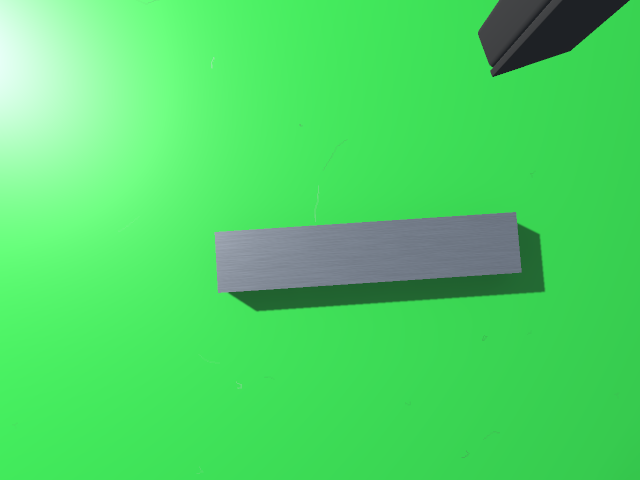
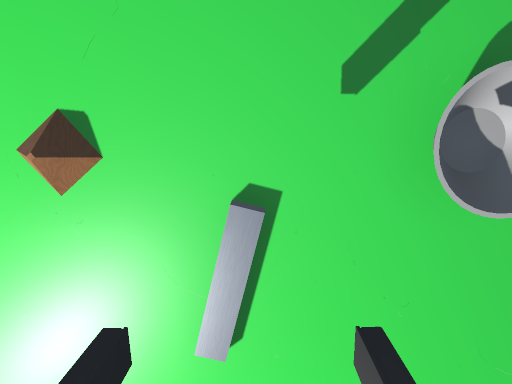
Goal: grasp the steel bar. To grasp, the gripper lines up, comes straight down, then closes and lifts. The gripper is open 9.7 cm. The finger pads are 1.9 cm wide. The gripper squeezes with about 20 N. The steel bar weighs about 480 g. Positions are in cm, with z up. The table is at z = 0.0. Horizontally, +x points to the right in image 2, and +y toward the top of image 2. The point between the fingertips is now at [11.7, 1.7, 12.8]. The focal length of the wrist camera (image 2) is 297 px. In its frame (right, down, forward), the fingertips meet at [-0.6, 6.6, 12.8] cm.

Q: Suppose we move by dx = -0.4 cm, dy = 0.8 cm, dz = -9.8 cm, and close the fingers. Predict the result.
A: The fingers miss it, and close on air.

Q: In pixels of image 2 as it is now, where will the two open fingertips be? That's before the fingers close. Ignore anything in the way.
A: [179, 243] and [309, 242]

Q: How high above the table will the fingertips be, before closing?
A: 3.0 cm
